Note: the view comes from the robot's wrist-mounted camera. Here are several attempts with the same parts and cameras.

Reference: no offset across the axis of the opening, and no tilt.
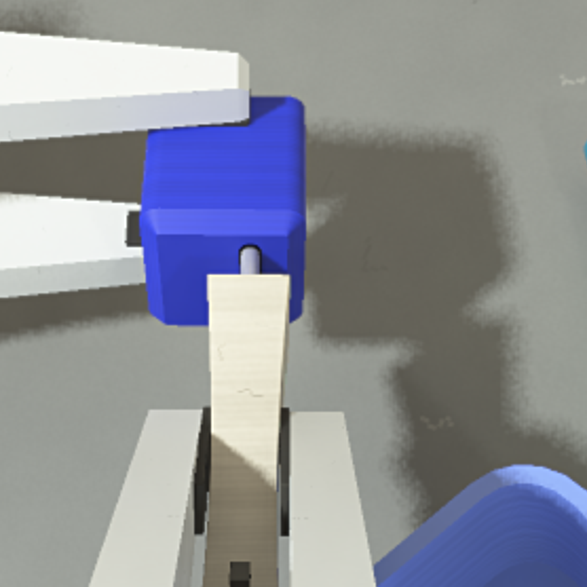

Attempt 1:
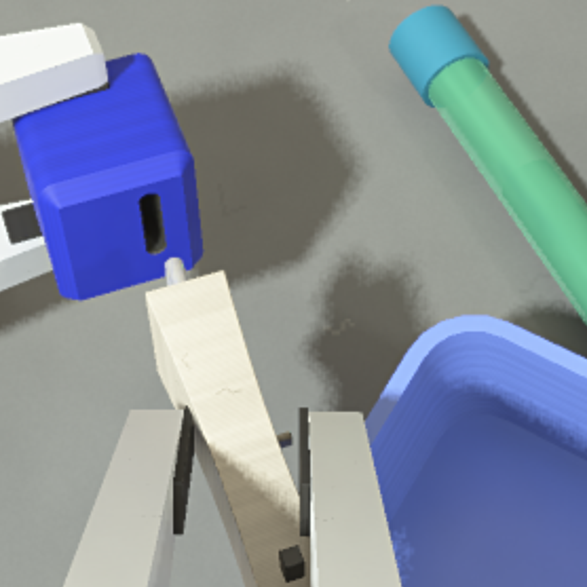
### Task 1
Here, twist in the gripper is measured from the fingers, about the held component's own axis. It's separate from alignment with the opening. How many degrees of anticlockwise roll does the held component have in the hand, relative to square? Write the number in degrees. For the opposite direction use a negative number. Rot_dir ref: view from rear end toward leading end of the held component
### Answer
2
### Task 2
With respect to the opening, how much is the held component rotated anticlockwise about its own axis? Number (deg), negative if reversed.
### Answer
0
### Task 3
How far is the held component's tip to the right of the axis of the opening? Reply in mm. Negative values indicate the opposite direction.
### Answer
0.0
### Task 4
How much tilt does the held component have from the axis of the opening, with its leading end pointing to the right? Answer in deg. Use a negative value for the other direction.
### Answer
0
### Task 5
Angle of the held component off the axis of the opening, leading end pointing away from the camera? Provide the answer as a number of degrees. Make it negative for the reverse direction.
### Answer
0
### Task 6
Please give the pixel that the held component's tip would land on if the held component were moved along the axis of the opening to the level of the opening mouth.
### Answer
(153, 224)
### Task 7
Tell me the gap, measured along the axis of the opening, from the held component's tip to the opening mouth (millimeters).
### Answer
11.7 mm

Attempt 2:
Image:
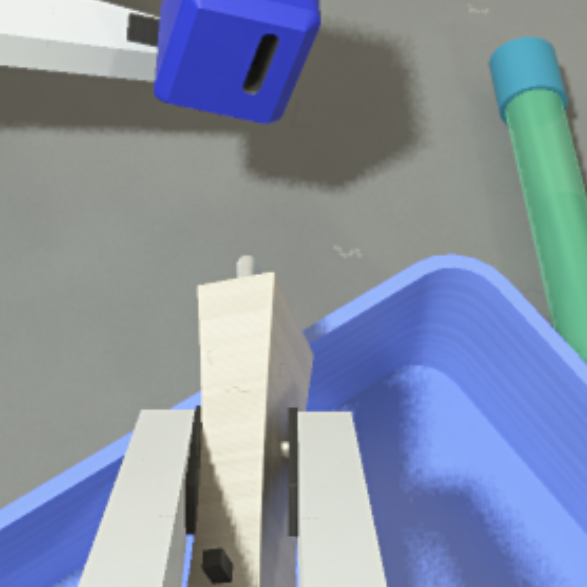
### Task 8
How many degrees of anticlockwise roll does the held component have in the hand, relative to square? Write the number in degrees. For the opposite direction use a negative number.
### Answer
18
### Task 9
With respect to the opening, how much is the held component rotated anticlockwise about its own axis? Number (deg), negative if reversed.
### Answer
34
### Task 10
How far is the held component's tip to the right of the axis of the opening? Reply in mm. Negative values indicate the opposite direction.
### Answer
0.0
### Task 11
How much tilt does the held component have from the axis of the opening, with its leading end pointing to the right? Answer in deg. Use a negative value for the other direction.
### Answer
2
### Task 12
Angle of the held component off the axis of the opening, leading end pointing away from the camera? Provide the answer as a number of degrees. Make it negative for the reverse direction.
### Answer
2
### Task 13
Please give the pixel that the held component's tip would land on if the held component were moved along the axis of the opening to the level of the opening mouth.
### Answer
(260, 64)
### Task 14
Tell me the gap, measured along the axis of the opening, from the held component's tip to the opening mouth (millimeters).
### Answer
45.6 mm

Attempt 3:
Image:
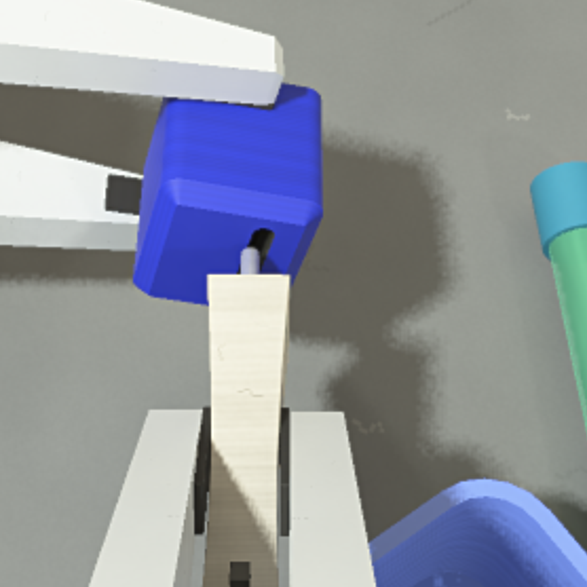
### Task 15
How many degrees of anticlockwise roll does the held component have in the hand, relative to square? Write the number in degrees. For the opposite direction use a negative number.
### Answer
0
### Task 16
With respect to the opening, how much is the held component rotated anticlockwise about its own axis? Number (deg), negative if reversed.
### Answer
14
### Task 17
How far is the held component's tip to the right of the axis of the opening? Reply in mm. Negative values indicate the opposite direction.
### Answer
-0.4
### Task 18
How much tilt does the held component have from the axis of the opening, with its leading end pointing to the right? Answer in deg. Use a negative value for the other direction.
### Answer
0
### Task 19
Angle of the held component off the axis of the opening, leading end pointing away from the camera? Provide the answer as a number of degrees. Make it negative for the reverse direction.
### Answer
0
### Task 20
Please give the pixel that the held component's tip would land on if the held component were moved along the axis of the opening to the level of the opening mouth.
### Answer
(250, 266)
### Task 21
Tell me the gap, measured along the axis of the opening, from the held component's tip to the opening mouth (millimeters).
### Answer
1.5 mm

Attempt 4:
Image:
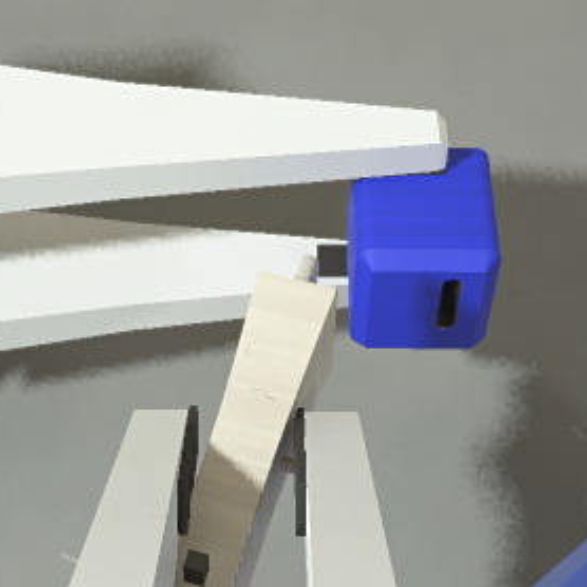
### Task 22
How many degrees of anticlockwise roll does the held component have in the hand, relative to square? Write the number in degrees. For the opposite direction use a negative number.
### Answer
0
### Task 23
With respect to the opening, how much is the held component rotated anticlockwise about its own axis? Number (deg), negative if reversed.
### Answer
0
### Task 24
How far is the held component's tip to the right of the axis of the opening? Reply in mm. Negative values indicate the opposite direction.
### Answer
-20.3
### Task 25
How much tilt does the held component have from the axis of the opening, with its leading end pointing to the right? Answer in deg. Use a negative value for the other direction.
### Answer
16
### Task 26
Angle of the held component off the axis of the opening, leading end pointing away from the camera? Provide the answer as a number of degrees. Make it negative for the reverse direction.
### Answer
2
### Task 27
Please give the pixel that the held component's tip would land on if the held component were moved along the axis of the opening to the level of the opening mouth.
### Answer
(308, 201)
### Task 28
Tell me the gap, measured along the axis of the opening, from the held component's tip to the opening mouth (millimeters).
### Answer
14.5 mm

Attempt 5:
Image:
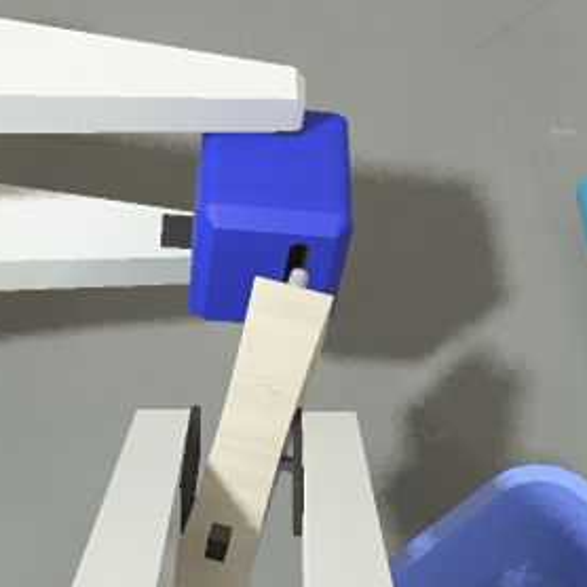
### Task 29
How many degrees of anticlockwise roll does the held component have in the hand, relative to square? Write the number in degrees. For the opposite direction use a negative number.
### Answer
-8
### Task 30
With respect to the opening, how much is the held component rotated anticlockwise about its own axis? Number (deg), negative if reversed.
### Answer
-1
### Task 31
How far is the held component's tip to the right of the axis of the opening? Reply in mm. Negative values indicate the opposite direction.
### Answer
-0.1
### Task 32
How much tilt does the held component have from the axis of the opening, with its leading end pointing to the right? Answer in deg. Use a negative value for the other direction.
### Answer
12
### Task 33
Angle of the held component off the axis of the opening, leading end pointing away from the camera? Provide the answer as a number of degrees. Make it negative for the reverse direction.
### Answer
7
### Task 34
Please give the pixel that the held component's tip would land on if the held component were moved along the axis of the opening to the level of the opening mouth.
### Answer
(294, 250)
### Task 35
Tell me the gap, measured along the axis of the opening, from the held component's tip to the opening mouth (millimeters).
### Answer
9.2 mm

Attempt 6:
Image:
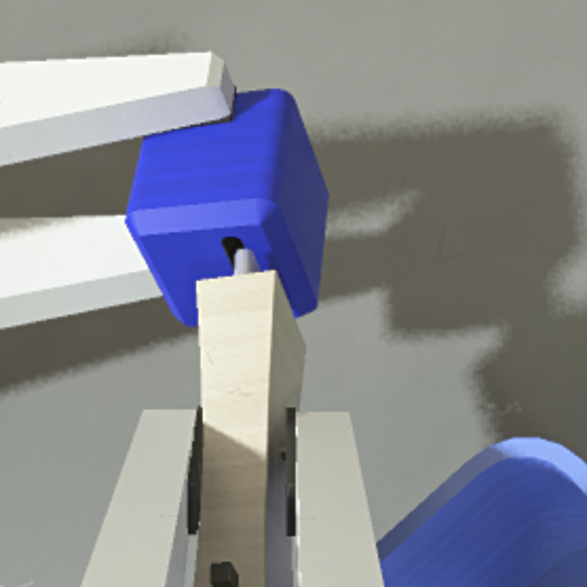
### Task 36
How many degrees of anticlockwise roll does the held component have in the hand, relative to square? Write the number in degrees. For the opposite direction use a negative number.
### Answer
14
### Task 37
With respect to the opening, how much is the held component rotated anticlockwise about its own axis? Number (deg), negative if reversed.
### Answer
-2
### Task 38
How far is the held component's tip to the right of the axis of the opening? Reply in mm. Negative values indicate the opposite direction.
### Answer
1.7
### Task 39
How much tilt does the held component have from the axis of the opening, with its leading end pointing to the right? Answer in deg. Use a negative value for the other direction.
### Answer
-5
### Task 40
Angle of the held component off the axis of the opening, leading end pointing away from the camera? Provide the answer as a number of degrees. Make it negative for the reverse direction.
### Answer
0
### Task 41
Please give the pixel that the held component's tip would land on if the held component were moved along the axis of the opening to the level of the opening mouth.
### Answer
(255, 264)
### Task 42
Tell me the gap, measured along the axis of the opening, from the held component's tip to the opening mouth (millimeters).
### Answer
1.8 mm

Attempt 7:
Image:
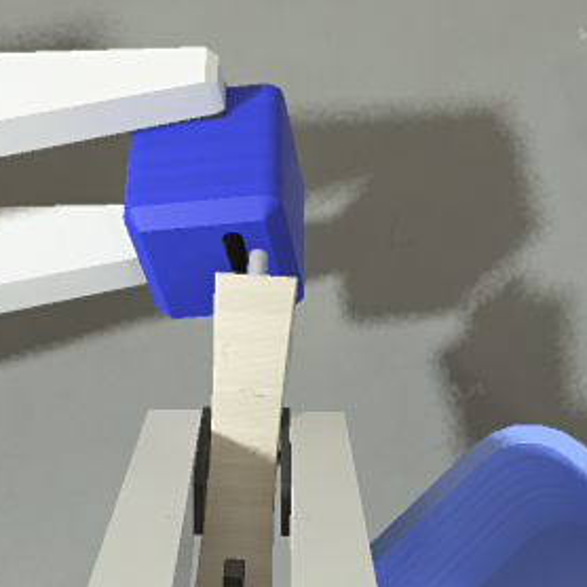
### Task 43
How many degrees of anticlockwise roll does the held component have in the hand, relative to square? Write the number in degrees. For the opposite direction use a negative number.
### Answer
-2
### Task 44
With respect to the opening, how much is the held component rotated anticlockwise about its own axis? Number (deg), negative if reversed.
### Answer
-11
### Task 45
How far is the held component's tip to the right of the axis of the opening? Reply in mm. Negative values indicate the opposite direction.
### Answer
2.6
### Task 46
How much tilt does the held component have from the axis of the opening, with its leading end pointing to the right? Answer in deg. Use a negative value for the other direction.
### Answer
2
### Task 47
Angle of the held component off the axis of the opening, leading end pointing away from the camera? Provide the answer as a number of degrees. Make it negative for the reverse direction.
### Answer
1
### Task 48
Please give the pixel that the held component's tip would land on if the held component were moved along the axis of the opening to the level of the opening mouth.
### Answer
(258, 254)
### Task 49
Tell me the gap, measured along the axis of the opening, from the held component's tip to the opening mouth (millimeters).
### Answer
3.8 mm
